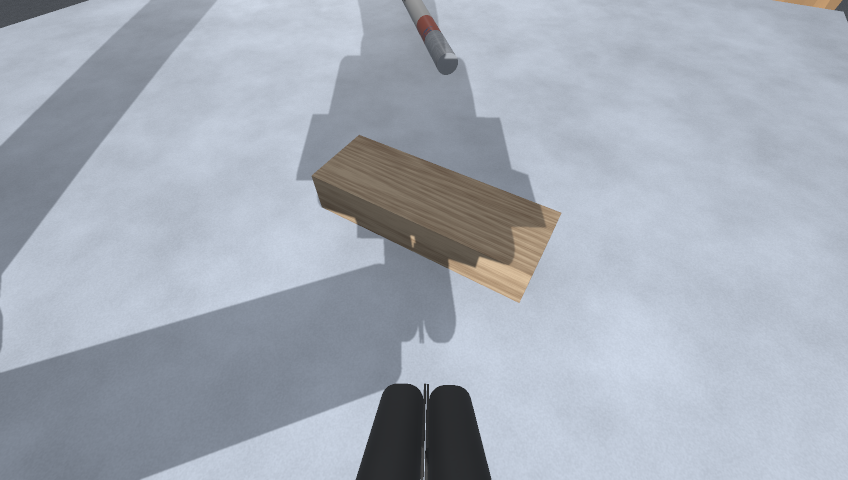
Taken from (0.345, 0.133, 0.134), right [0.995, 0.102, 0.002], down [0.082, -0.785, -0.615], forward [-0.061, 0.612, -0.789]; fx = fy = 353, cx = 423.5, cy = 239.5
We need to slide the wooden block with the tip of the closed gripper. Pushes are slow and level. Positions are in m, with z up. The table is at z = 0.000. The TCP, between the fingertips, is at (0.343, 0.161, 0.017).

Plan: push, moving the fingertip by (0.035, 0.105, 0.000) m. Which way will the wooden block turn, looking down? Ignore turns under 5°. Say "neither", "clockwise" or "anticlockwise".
anticlockwise

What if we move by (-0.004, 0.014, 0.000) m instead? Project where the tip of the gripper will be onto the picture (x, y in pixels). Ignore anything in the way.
(416, 354)

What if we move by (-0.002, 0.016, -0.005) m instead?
(426, 355)
